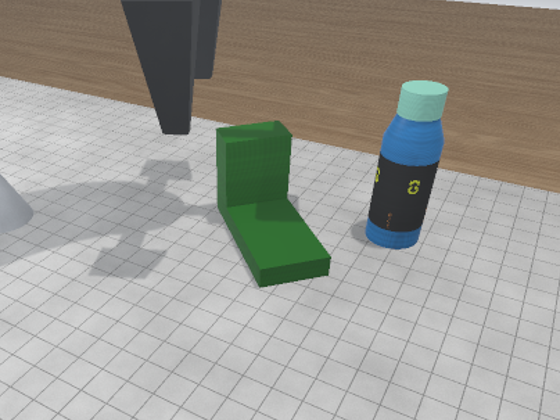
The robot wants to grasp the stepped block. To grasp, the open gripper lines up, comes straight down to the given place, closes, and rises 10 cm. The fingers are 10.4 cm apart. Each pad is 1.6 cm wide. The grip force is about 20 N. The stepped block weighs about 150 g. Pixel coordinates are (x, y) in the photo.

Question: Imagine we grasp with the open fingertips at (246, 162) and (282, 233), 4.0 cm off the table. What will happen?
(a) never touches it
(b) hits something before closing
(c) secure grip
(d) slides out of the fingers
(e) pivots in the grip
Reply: b
